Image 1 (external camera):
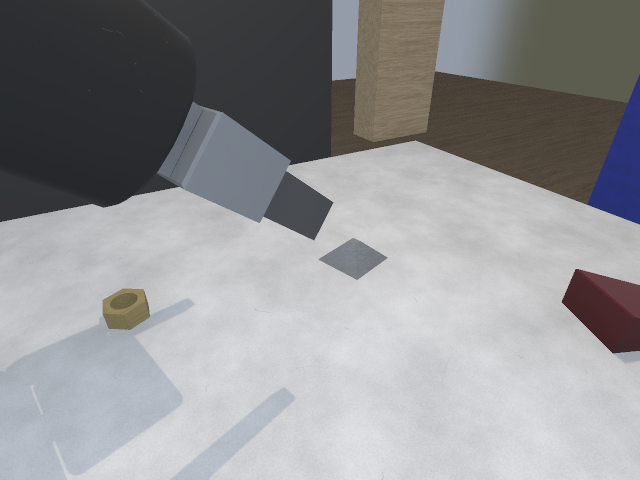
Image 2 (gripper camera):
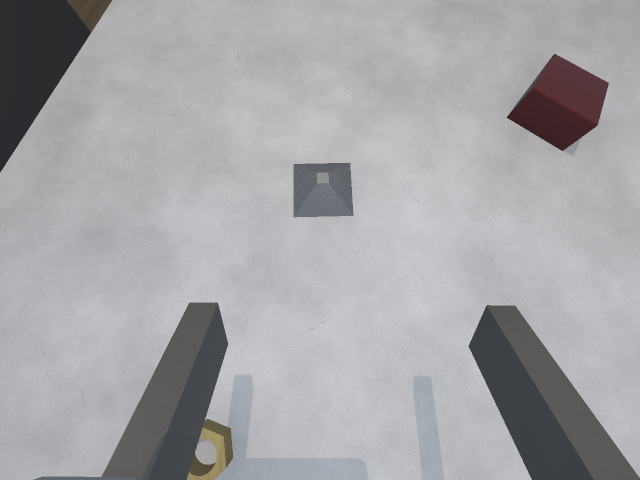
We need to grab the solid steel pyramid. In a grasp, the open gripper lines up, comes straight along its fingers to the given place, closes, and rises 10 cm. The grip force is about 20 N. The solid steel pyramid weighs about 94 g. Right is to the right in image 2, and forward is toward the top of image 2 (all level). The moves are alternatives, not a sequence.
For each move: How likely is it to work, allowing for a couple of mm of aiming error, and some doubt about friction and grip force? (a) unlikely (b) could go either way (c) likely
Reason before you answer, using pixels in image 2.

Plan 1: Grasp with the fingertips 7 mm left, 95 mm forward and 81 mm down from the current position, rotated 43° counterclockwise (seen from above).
Open fingertips: [277, 218] and [367, 143]
Their height above the table: 13 mm
Way in: clear.
The fingers overlap it by 9 mm from their tips.
They meet a corner or a slope.
That's too steep for friction to hold.
Answer: a

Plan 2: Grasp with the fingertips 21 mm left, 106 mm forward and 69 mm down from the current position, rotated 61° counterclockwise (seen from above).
Open fingertips: [268, 207] and [332, 108]
Their height above the table: 25 mm
Way in: clear.
Between the pads: nothing. They close 4 mm to the side of it.
Answer: a
